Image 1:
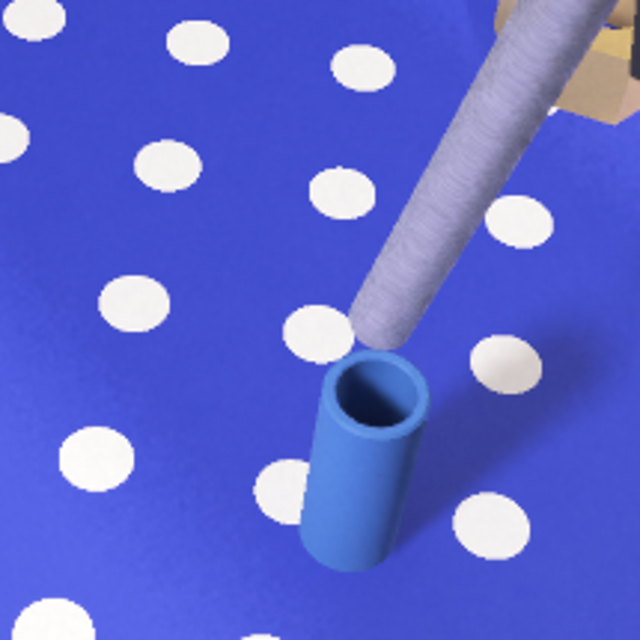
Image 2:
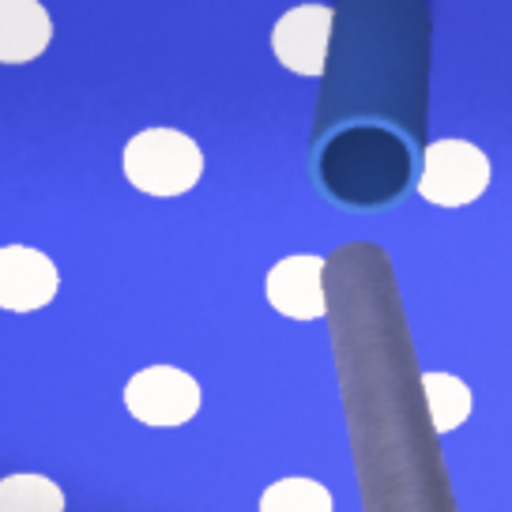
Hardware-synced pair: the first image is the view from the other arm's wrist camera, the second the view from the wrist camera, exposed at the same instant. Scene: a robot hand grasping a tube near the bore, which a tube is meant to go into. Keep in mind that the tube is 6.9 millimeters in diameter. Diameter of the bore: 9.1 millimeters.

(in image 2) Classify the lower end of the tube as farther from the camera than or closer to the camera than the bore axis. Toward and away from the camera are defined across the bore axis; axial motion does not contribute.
Farther
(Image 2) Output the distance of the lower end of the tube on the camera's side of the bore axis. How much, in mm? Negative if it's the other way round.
-1.9
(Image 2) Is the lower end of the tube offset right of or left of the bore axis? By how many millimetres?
Right, 0.2 mm
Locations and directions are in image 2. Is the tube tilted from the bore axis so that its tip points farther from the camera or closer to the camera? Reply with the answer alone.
Farther
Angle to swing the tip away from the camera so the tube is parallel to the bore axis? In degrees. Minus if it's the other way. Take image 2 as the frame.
-2
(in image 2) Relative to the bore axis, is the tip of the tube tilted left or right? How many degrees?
Left, 12°
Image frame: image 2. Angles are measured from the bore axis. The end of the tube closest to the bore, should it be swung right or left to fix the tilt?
It should be swung right.
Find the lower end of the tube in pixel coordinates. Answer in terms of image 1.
(380, 321)
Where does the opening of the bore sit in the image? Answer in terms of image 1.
(377, 391)
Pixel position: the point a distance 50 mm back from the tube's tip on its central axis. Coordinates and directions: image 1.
(542, 43)
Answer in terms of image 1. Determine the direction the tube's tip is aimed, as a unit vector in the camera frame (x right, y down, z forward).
[-0.17, 0.46, 0.87]
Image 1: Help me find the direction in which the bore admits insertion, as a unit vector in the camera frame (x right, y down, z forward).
[-0.04, 0.60, 0.80]
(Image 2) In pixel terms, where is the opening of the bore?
(365, 166)
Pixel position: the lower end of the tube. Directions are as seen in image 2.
(355, 272)
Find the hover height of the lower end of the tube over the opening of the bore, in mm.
15.0 mm
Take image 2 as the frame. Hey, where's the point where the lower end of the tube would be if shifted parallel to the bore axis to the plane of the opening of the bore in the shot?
(365, 182)
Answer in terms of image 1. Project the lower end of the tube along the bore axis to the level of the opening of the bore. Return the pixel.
(364, 400)
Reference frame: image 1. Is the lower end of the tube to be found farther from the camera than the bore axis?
No
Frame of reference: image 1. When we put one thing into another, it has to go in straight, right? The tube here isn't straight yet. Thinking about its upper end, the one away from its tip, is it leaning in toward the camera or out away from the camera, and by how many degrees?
In toward the camera, 7 degrees.
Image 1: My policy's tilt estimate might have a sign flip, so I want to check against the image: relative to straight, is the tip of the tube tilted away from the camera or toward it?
The tip is tilted away from the camera.
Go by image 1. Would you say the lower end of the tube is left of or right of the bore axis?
Left
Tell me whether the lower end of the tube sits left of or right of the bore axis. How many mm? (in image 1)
Left, 1.2 mm
